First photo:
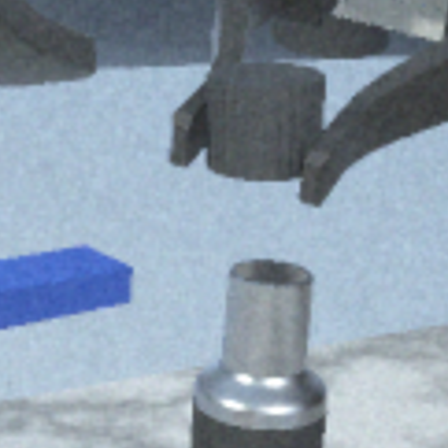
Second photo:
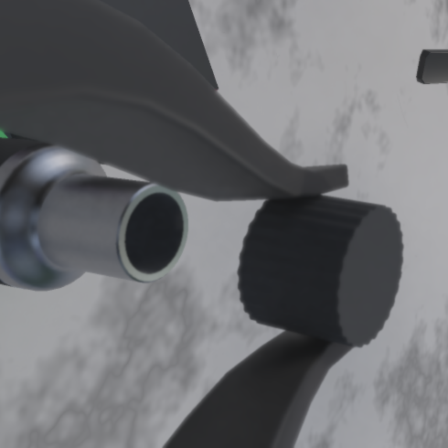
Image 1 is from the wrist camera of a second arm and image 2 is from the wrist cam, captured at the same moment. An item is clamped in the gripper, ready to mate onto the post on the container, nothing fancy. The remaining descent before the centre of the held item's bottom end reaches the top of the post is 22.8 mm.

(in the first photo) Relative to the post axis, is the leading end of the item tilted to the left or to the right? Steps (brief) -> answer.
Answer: Leading end at (264, 165)
10 mm back along its center line: (265, 114)
If it were straight, that would be at (268, 114)
The difference has a component of 3.4 px to the left
At about 5.26 px/mm, that's 3.4 / 5.26 = 0.6 mm
Its rear end leans asin(0.6 / 10) = 3° that way, so its leading end points to the right
Answer: right

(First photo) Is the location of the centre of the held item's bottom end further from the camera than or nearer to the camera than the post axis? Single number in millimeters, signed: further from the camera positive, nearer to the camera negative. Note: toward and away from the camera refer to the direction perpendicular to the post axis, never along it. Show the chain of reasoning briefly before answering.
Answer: The first photo: leading end at (264, 165), post at (271, 272)
The second photo: leading end at (277, 256), post at (155, 233)
Let g be the gap along the axis, d the offset away from the first photo's camera, and s the offset to the right in the first photo
s ≈ -3.1 mm
In the first photo it looks 20.4 mm out along the axis: 0.95 g + 0.31 d = 20.4
In the second photo it looks 20.0 mm out along the axis: 0.73 g - 0.58 d - 0.35 s = 20.0
Solving: g = 22.8 mm, d = -4.0 mm
Answer: -4.0

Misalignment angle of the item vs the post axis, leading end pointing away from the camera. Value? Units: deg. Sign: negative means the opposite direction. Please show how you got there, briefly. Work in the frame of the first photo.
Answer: If it were straight, the item would be seen about 76° from end-on
It's seen about 74° from end-on
Its rear end leans 76 - 74 = 2° nearer to the camera, so its leading end points further from the camera
Answer: 2
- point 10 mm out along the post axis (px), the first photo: (275, 224)
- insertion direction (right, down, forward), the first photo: [-0.07, 0.95, 0.31]
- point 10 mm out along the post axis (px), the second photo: (200, 240)
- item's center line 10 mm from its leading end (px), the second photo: (330, 267)
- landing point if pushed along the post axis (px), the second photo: (173, 239)
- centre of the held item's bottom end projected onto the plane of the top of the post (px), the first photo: (255, 277)
